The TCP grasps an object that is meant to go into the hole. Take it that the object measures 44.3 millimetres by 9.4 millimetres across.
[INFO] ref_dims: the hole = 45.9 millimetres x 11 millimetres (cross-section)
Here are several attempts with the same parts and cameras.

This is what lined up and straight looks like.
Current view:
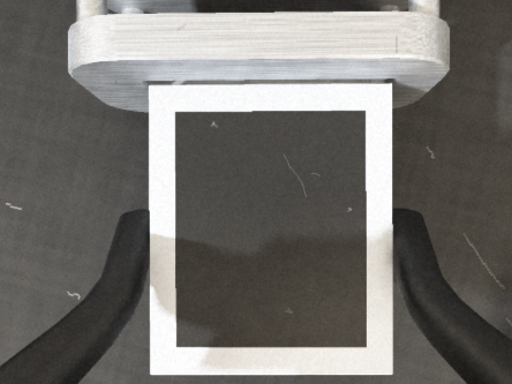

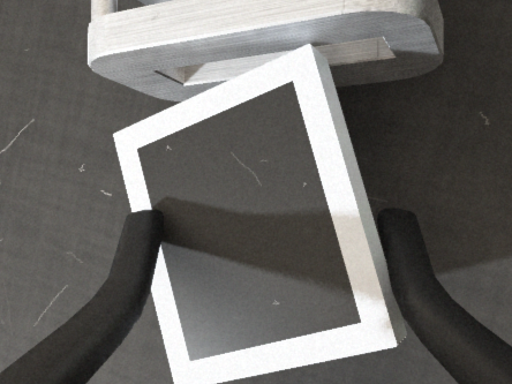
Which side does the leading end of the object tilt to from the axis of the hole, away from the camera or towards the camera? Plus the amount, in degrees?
6° away
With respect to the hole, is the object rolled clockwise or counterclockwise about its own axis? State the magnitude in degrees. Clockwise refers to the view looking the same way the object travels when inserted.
1° counterclockwise
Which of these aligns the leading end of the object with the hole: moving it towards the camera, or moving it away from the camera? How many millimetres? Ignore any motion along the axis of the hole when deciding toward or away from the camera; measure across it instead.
0.8 mm towards
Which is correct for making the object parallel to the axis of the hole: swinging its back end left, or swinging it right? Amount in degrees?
15° left

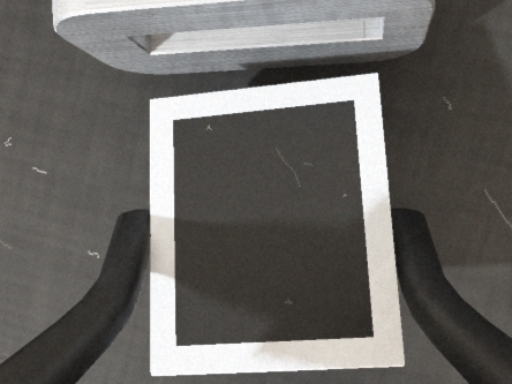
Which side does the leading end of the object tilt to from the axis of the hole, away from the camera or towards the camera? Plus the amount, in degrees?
13° away
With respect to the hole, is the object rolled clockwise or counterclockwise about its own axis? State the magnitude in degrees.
2° clockwise
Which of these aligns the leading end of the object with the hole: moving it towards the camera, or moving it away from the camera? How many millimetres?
6.9 mm towards
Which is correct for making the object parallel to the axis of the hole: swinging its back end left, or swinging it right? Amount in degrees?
2° left

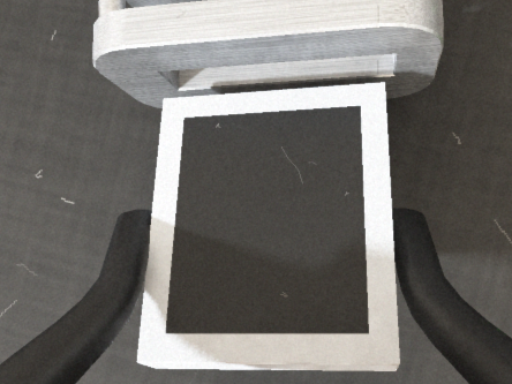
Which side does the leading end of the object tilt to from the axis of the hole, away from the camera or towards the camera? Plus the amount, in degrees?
15° away
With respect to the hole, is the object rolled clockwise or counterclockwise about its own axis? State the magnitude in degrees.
2° clockwise
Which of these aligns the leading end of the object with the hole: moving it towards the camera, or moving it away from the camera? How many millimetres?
2.5 mm towards
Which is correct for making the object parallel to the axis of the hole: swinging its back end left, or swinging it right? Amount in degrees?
1° right
